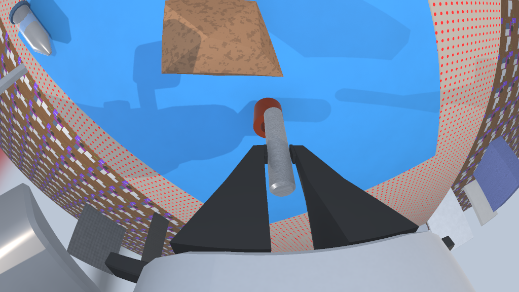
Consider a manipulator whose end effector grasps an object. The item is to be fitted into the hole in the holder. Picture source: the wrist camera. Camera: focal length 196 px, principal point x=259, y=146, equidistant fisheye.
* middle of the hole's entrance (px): x=268, y=126
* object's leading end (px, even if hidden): x=272, y=113
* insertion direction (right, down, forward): [0.00, -0.69, 0.73]
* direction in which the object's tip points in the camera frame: [-0.03, -0.70, 0.71]
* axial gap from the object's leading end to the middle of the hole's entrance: 9.6 mm
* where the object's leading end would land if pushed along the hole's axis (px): x=272, y=107
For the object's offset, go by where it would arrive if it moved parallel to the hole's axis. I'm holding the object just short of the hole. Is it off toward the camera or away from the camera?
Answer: It's off toward the camera.
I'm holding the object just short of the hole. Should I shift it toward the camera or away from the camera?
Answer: I should shift it away from the camera.
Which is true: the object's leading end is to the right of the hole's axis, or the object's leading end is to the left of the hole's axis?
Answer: right
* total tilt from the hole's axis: 1.9 degrees
